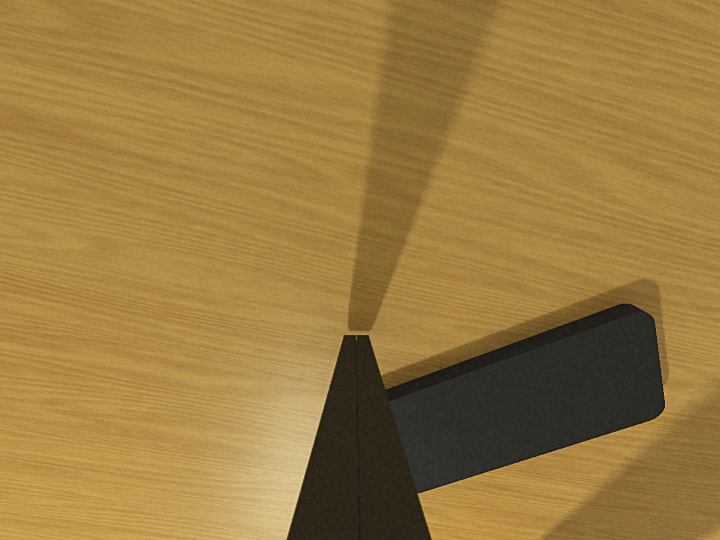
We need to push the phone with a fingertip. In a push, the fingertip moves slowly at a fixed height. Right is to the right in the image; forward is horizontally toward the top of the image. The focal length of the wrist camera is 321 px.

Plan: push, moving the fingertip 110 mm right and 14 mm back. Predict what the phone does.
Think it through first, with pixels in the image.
The push goes from (356, 341) to (574, 363).
In the image, it goes mostly right.
The center of mass is at (509, 407).
The push's line passes above the center of mass.
Pushing right, above the center of mass, turns it clockwise.
Answer: It slides, and turns clockwise by about 15° (seen from above).
